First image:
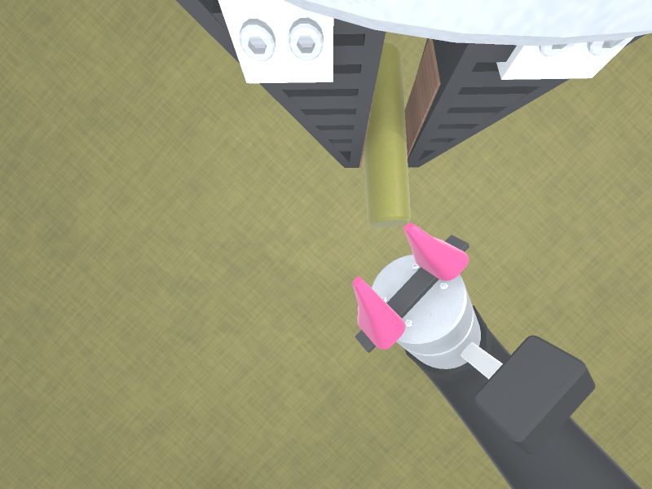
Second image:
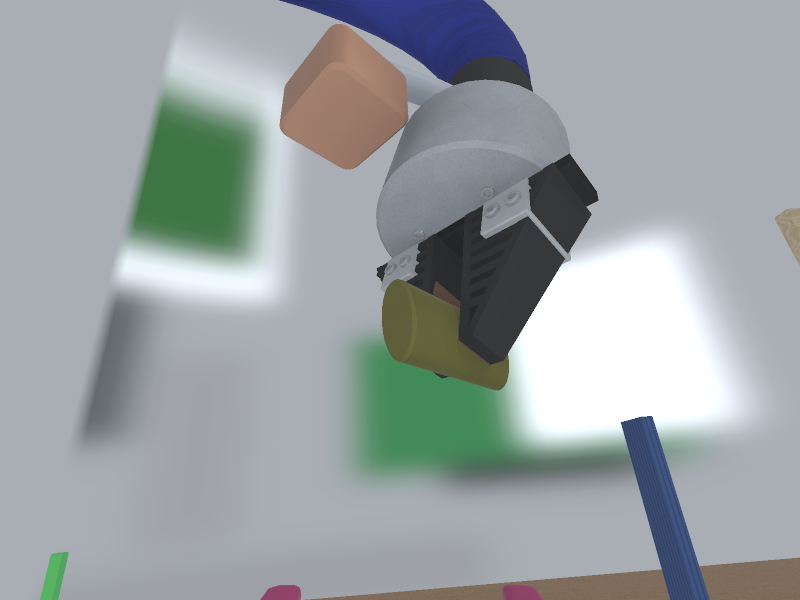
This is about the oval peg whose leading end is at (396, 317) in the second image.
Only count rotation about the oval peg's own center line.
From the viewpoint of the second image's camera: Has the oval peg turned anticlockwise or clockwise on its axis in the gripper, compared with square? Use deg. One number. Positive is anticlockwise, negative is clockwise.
7
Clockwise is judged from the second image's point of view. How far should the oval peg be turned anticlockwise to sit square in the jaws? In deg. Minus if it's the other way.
-7
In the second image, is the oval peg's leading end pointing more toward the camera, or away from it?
Toward
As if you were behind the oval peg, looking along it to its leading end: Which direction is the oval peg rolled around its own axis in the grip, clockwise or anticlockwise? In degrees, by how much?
Clockwise, 7°
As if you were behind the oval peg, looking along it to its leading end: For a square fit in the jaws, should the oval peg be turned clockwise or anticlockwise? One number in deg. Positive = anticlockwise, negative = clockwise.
7
